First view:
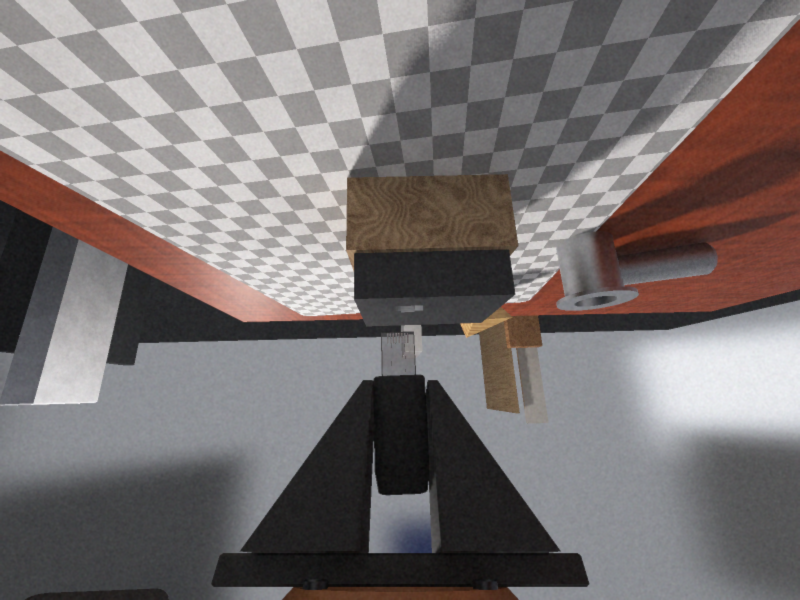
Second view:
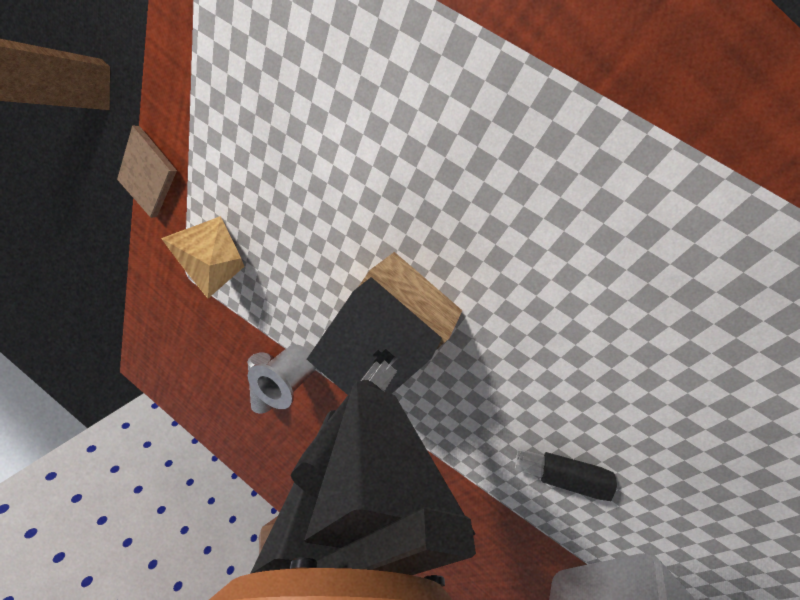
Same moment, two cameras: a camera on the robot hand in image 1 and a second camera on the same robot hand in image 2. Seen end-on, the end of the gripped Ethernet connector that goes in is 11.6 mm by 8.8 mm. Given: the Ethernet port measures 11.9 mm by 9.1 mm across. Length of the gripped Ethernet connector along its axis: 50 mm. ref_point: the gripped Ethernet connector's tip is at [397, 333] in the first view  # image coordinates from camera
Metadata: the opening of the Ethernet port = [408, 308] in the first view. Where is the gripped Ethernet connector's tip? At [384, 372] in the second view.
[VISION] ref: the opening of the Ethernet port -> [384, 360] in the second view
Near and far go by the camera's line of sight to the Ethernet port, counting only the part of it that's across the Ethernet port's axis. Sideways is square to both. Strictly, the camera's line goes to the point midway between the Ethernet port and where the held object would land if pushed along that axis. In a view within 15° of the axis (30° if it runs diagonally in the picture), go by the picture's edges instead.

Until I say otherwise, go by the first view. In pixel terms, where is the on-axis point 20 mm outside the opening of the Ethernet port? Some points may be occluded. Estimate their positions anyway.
[410, 362]

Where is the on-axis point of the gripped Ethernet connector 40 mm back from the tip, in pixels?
[401, 455]

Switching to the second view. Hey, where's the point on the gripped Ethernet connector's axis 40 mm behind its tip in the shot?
[330, 451]

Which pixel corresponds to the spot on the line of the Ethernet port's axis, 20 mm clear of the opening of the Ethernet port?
[363, 389]

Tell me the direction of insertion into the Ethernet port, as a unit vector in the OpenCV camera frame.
[0.37, -0.43, 0.82]

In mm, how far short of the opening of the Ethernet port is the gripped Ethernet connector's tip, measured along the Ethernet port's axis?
9.9 mm

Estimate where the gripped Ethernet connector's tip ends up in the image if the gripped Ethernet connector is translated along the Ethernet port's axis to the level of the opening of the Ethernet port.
[393, 358]

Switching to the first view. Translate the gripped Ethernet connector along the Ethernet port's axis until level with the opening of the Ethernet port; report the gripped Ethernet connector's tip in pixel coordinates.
[396, 307]

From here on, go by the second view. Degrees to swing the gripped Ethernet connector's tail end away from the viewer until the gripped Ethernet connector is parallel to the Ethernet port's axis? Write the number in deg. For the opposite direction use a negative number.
0

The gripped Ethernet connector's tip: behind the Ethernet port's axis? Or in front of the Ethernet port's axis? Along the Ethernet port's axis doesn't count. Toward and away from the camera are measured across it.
in front

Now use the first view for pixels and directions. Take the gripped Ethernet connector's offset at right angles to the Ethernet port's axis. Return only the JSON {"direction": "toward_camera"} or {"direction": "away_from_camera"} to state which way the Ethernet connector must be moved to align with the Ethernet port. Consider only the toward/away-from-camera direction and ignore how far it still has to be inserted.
{"direction": "away_from_camera"}

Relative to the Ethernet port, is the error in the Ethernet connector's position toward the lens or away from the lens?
Toward the lens
